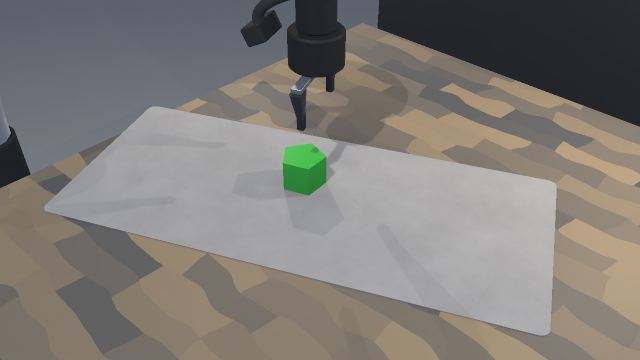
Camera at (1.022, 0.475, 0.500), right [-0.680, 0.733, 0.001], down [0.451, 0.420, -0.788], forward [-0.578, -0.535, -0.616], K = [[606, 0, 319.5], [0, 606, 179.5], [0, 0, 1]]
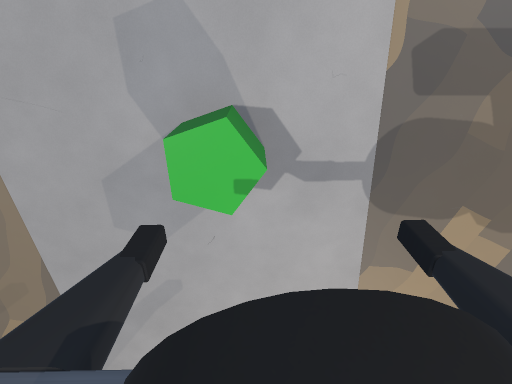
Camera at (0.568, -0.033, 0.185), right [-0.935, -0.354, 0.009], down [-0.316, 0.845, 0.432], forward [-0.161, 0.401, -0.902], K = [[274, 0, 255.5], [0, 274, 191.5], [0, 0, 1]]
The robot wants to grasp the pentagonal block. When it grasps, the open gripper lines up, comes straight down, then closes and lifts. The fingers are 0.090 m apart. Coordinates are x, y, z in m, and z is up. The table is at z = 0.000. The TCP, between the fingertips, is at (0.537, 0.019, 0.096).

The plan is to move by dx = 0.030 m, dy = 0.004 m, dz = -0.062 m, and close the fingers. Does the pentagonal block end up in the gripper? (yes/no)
yes

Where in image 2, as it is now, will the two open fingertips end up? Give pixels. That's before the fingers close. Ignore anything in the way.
(144, 162) and (299, 159)

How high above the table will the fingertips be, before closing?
0.034 m
